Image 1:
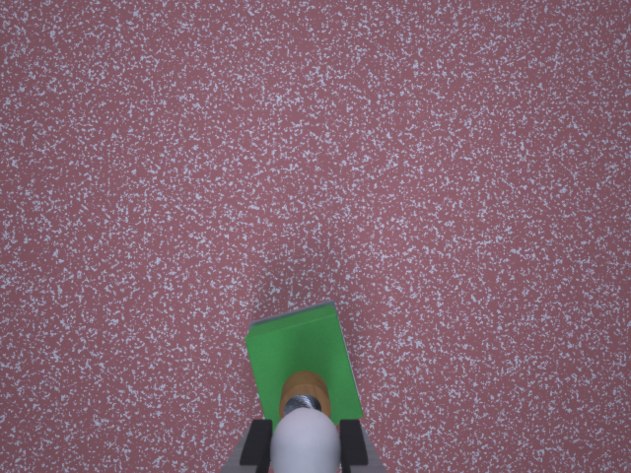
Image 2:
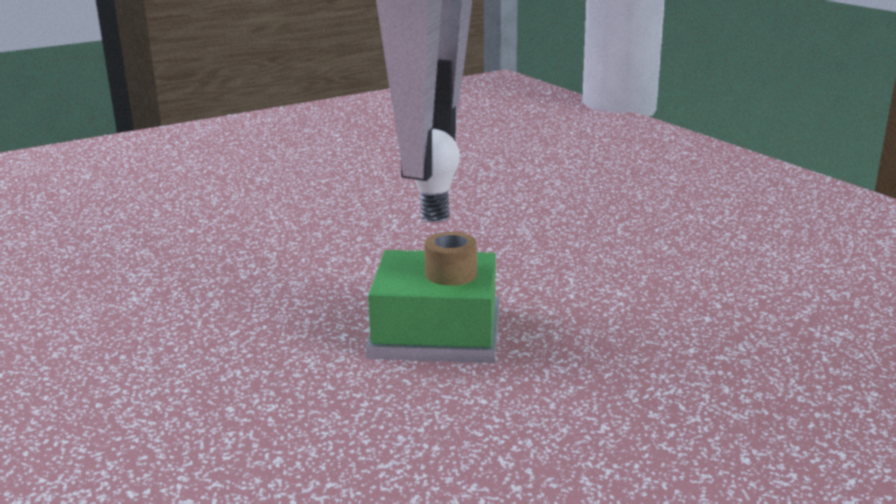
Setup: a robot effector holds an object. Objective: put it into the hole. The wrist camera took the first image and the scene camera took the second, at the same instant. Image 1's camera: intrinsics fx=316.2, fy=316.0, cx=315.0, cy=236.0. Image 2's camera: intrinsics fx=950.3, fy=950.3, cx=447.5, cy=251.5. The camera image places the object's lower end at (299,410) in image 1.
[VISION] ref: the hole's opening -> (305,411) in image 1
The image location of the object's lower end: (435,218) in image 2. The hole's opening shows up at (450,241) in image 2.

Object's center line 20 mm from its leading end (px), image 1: (304,438)
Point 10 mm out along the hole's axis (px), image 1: (305,424)
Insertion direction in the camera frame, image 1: [-0.04, 0.04, 1.00]
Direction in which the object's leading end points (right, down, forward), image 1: [-0.12, 0.10, 0.99]
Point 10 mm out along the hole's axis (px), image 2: (450,218)
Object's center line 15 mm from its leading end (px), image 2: (433,182)
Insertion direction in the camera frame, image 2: [0.01, 0.91, 0.41]
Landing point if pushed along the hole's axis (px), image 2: (436,241)
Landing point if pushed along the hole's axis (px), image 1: (299,397)

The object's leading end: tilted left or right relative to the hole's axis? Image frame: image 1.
Left

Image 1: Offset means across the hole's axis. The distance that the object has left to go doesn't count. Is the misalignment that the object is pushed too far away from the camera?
No

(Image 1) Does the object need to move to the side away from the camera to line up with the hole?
Yes

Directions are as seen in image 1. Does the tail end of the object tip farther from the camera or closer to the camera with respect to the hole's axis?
Closer
